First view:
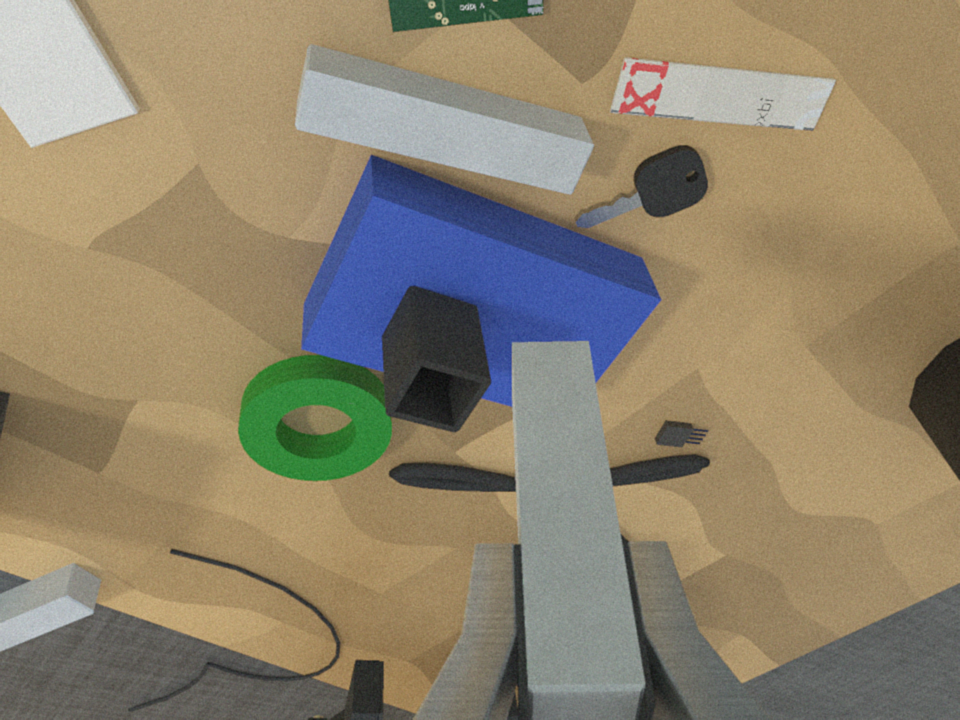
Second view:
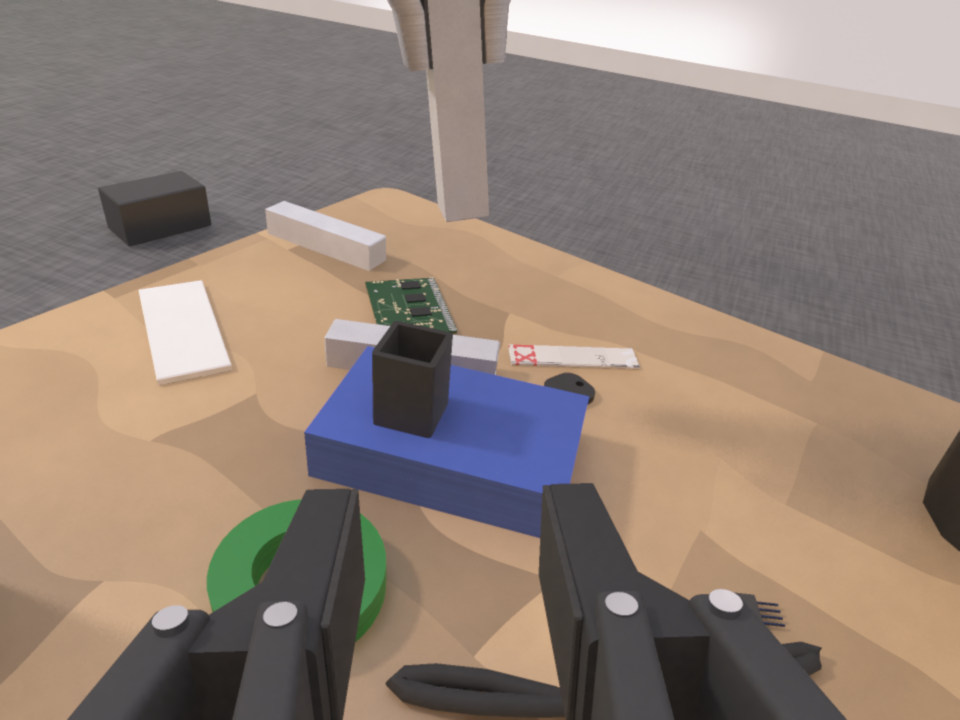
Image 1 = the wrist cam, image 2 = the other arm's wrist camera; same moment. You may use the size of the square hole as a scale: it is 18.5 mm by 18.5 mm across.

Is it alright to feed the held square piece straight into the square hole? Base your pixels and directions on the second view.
No. Tilt the held square piece's rear end 8° right and 2° closer to the camera, pivoting on its tip. Roll it 28° clockwise, as seen from its rear end. Move the held square piece 16 mm left and 42 mm closer to the camera. Then slide it straight in.
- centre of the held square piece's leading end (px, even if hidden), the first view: [549, 368]
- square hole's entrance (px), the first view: [438, 397]
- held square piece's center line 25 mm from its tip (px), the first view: [557, 450]
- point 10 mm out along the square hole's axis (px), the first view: [441, 423]
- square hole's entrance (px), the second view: [413, 343]
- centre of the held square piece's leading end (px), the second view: [463, 212]
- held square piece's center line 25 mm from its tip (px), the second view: [458, 145]
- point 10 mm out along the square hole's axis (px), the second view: [414, 319]
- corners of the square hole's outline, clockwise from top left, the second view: [398, 324], [446, 335], [430, 363], [379, 351]
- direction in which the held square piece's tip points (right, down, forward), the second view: [0.05, 0.83, 0.56]
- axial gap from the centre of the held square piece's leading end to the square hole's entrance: 32 mm
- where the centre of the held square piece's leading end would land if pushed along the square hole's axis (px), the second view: [457, 286]
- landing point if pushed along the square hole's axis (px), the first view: [525, 280]
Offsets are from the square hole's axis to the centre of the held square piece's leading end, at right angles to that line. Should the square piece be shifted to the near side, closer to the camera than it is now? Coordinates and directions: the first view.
No
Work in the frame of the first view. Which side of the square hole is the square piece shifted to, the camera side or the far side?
The camera side, 35 mm.
